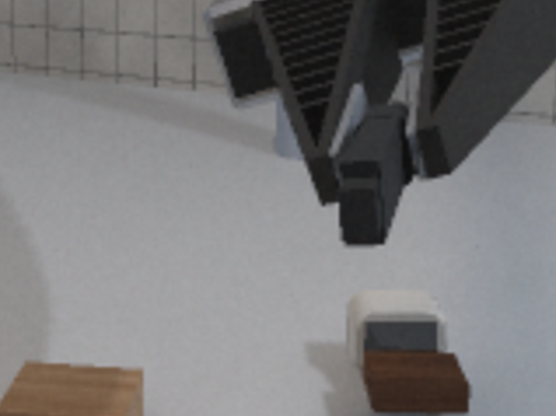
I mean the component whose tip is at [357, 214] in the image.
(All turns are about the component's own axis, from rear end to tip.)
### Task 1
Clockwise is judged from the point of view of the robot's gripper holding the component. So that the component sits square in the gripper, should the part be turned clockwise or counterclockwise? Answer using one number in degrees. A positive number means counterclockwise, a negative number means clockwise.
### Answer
-11.7
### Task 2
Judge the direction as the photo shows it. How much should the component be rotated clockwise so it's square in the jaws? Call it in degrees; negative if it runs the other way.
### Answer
-11.7
